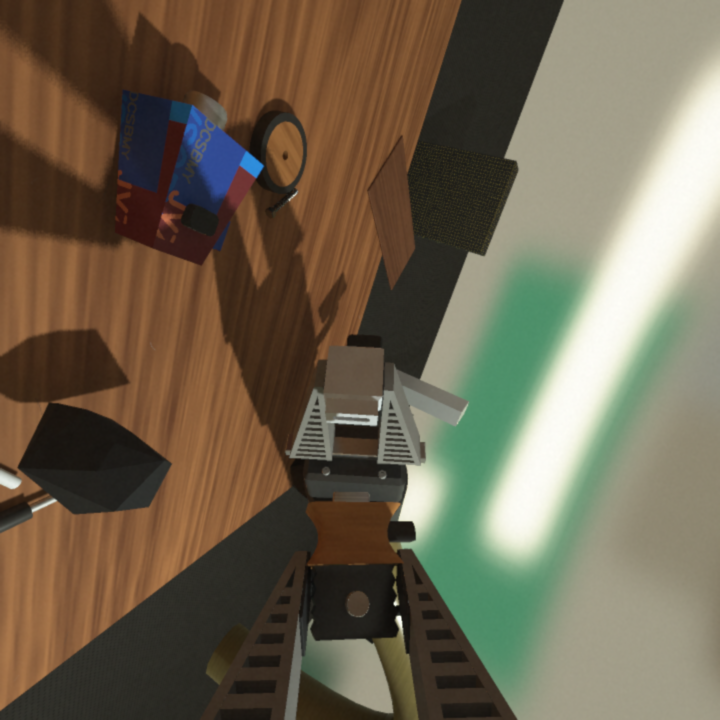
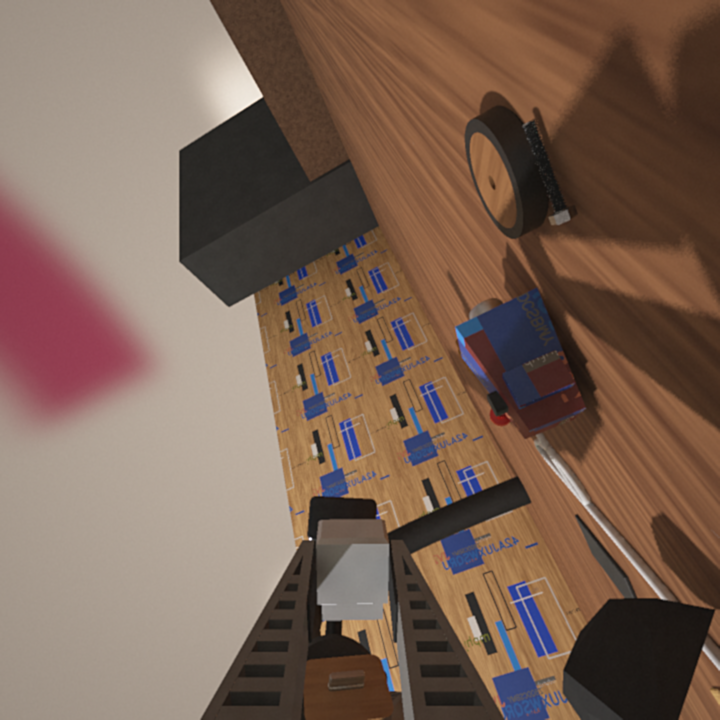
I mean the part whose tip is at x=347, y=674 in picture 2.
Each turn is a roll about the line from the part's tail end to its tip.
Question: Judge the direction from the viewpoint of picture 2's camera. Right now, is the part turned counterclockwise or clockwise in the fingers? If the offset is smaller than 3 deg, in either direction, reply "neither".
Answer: counterclockwise

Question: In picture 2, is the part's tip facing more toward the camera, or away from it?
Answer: toward

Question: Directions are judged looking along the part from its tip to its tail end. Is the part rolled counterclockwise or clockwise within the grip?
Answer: counterclockwise

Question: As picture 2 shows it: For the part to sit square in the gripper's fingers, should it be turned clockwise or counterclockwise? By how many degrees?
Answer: 9.0 deg clockwise
